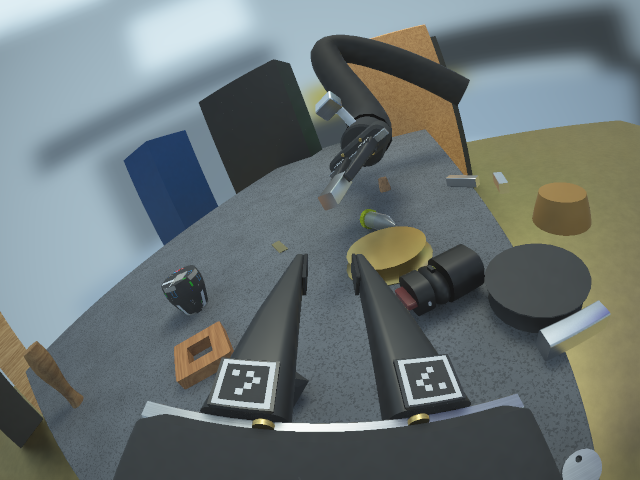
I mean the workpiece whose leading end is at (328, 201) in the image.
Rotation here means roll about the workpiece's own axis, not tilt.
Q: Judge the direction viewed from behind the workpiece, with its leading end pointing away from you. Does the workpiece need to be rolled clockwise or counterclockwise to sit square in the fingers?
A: Clockwise
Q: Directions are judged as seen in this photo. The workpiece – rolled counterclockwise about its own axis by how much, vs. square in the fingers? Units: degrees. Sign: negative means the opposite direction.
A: -17
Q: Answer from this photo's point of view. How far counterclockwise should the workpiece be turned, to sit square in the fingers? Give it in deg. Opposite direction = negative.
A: 17
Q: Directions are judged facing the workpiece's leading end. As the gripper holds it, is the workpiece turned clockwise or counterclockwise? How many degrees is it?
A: Clockwise, 17°
